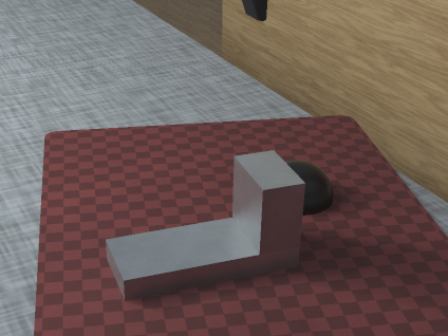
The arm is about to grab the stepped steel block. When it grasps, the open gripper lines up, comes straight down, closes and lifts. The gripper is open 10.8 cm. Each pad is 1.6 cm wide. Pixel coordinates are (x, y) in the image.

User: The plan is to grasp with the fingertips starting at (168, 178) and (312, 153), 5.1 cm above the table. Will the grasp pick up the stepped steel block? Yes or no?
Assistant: No
